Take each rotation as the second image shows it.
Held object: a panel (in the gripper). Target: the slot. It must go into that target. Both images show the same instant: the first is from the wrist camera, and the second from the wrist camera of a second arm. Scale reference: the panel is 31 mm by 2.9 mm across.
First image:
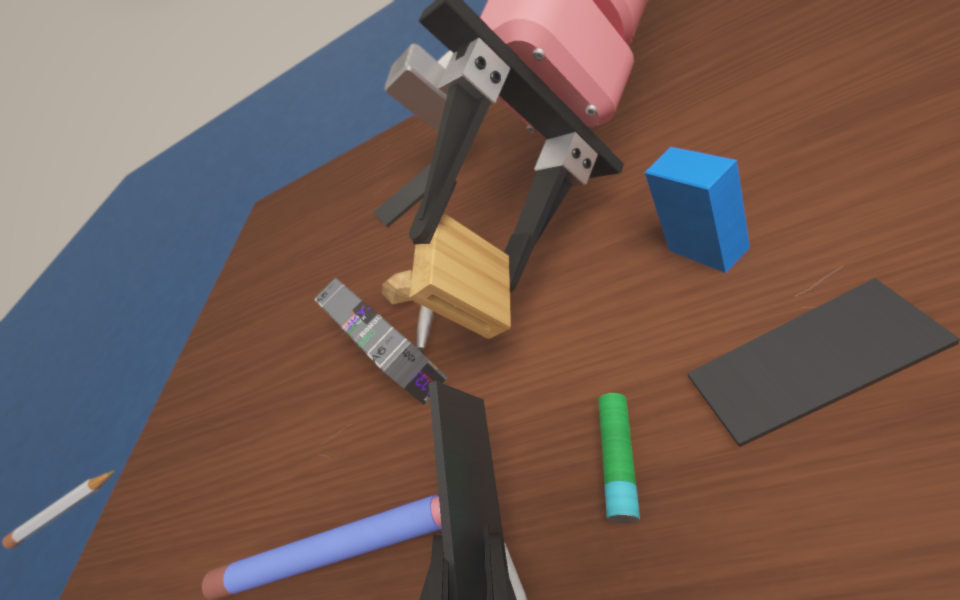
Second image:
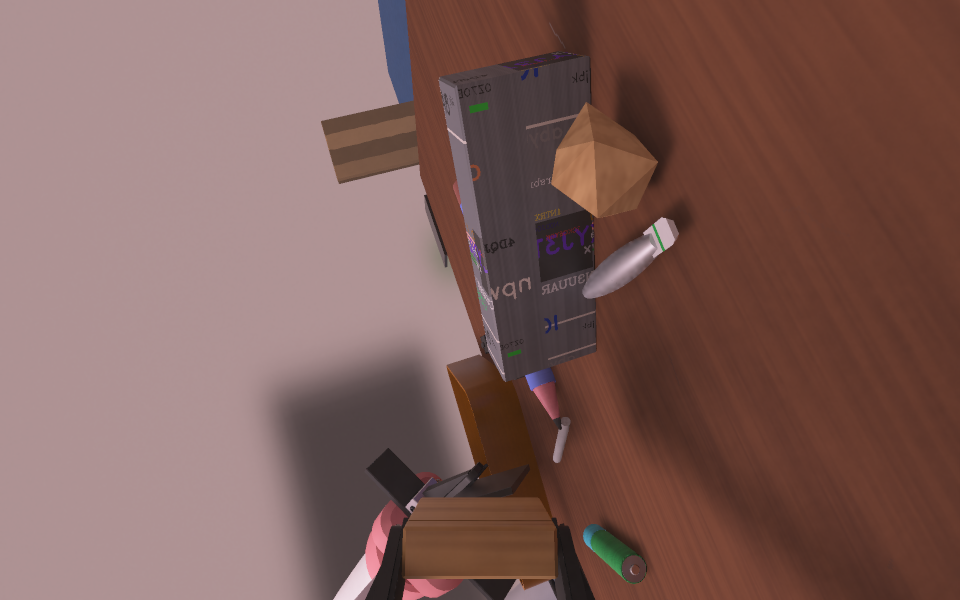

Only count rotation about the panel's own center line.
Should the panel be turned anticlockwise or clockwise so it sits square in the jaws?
Anticlockwise
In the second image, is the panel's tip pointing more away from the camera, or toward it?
Toward
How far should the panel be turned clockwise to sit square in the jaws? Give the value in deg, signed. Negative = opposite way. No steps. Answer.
-30
